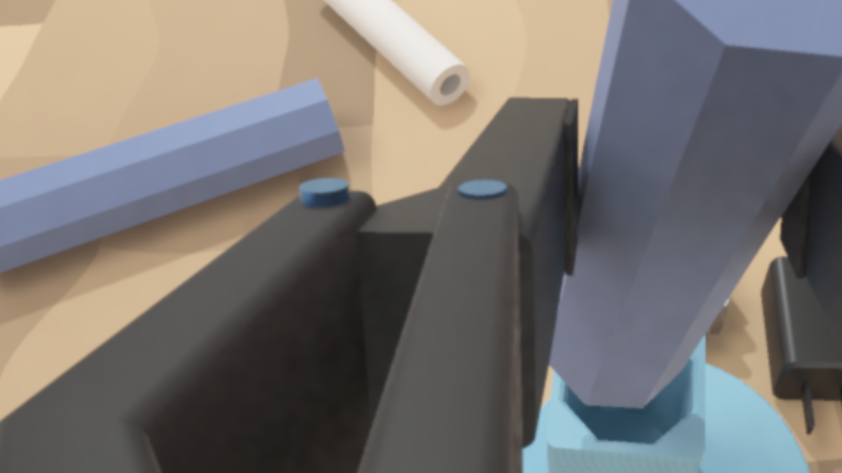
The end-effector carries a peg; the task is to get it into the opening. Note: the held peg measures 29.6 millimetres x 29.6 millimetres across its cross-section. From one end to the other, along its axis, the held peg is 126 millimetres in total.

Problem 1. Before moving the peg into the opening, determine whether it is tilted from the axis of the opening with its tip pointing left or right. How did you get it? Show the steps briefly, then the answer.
Tip at x=615, y=339
50 mm back along its center line: x=653, y=245
If it were straight, that would be at x=627, y=206
The difference has a component of 30.2 px right
At about 5.65 px/mm, that's 30.2 / 5.65 = 5.3 mm
Its back end leans asin(5.3 / 50) = 6° that way, so its tip points left
Answer: Left

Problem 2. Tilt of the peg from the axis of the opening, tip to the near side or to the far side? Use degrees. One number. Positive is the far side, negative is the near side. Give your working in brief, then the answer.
Tip at x=615, y=339
50 mm back along its center line: x=653, y=245
If it were straight, that would be at x=627, y=206
The difference has a component of 33.4 px to the near side
At about 4.61 px/mm, that's 33.4 / 4.61 = 7.2 mm
Its back end leans asin(7.2 / 50) = 8° that way, so its tip points to the far side
Answer: 8

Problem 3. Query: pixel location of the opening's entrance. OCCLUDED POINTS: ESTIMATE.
x=629, y=378

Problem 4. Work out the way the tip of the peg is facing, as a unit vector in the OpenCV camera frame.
[-0.14, 0.50, 0.86]

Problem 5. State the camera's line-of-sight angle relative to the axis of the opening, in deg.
26 deg

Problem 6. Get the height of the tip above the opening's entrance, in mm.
16.8 mm

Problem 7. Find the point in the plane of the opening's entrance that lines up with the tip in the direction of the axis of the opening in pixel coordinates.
x=612, y=374
